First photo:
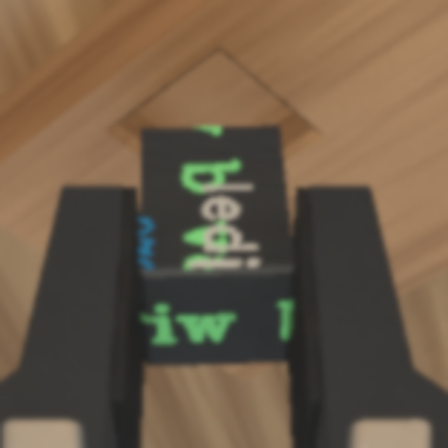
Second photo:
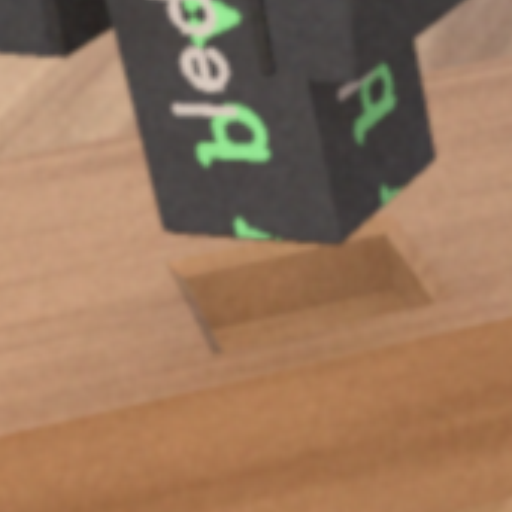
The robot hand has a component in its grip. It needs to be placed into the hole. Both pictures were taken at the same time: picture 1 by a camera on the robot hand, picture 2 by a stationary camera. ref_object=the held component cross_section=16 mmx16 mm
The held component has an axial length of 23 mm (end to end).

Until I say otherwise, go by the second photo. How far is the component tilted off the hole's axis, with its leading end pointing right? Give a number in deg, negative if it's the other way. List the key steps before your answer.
Leading end at [303, 200]
10 mm back along its center line: [277, 80]
If it were straight, that would be at [282, 79]
The difference has a component of 4.6 px left
At about 13.08 px/mm, that's 4.6 / 13.08 = 0.4 mm
Its back end leans asin(0.4 / 10) = 2° that way, so its leading end points right
Final answer: +2

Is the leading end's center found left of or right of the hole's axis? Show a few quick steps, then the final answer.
Leading end at [303, 200], hole at [307, 280]
Gap along the axis ≈ 6.8 mm
Pushed straight in, it lands at [316, 278]
Its miss has a component of 9.9 px right
Scale that way ≈ 12.53 px/mm
Offset = 9.9 / 12.53 = 0.8 mm
Final answer: right

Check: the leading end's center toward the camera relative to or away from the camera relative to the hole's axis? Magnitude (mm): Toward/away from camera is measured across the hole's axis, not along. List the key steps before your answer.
The second photo: leading end at [303, 200], hole at [307, 280]
The first photo: leading end at [210, 174], hole at [215, 132]
Let g be the gap along the axis, d the offset away from the second photo's camera, and s the offset to the right in the second photo
s ≈ 0.8 mm
In the second photo it looks 6.2 mm out along the axis: 0.92 g + 0.4 d = 6.2
In the first photo it looks -0.6 mm across the axis (right is positive): 0.55 d - 0.84 s = -0.6
Solving: g = 6.7 mm, d = 0.1 mm
Final answer: 0.1 mm away

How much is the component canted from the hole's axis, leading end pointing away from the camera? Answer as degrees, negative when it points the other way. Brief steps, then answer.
If it were straight, the component would be seen about 68° from end-on
It's seen about 68° from end-on
Its back end leans 68 - 68 = 0°
Final answer: 0

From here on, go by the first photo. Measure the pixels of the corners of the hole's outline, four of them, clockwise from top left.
[116, 130], [219, 56], [313, 135], [211, 201]

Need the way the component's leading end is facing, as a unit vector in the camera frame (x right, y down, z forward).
[-0.05, -0.73, 0.69]

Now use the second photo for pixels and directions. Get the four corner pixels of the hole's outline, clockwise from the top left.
[181, 264], [383, 220], [438, 296], [224, 345]

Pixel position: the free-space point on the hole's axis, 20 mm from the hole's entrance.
[264, 40]

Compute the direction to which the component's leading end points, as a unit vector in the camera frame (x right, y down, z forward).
[0.10, 0.84, 0.53]

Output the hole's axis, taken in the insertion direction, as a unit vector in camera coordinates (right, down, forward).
[0.07, 0.85, 0.53]

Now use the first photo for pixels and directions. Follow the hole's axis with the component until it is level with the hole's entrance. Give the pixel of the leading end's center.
[210, 136]
